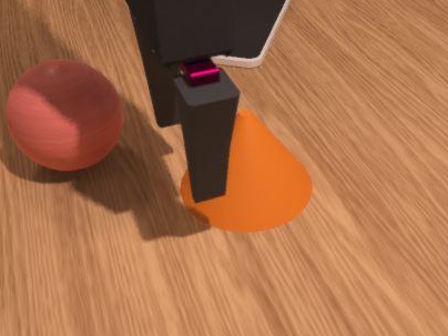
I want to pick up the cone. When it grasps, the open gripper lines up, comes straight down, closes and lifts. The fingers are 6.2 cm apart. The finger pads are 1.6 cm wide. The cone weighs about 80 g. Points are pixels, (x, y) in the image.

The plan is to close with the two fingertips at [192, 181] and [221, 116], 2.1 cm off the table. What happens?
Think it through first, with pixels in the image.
Way in: clear.
The fingers overlap it by 1.2 cm from their tips.
They meet a corner or a slope.
That's too steep for friction to hold.
Answer: It slips out as the fingers close.
